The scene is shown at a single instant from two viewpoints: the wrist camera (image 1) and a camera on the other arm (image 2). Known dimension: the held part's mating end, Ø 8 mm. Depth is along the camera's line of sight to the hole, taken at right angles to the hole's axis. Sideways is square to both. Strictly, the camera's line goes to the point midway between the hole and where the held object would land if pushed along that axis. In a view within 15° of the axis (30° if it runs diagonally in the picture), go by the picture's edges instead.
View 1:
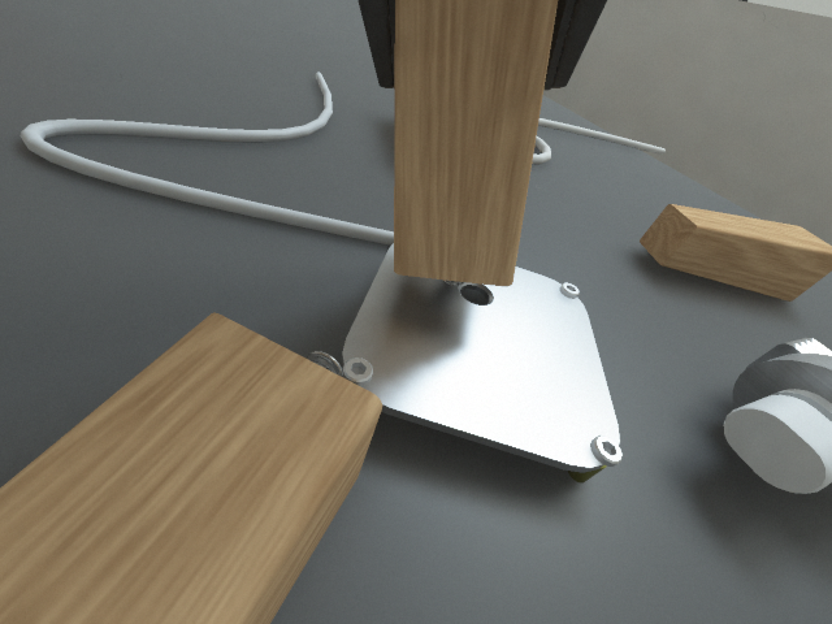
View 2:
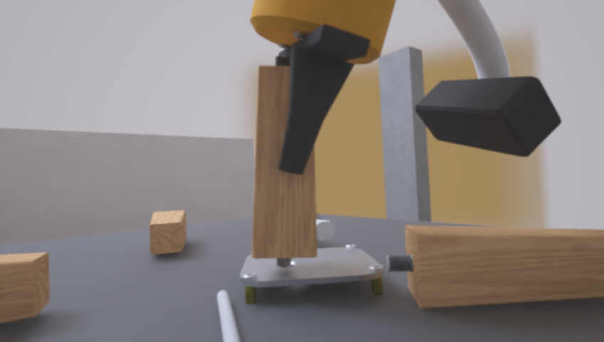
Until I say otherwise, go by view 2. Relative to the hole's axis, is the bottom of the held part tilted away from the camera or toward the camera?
Away
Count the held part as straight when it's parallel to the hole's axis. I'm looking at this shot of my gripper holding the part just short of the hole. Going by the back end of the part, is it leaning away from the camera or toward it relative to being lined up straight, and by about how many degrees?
Toward the camera, 15°
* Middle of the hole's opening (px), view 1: (476, 292)
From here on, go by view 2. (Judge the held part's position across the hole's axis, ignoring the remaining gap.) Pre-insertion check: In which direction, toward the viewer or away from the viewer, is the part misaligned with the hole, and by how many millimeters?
Toward the viewer, 7.6 mm
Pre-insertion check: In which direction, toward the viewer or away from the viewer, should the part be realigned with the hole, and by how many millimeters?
Away from the viewer, 7.6 mm
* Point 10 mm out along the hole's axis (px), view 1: (488, 266)
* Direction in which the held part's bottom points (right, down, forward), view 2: [-0.02, 0.98, 0.22]
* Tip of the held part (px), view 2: (283, 264)
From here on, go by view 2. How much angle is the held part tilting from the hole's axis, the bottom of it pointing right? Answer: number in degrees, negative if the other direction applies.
-3
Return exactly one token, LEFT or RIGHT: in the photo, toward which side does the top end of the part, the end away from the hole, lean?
RIGHT
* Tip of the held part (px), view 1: (455, 278)
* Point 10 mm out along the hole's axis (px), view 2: (284, 245)
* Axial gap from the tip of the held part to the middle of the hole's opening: 1.9 mm
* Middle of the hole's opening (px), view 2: (285, 264)
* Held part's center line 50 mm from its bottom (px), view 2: (284, 167)
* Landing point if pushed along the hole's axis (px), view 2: (284, 267)
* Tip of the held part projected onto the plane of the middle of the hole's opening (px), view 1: (453, 283)
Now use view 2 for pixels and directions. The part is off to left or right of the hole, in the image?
Left
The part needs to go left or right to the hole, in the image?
Right
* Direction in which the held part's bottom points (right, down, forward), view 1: [0.01, 0.73, 0.68]
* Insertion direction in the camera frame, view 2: [0.04, 1.00, -0.03]
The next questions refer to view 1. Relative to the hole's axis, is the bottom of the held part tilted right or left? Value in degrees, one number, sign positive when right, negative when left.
14
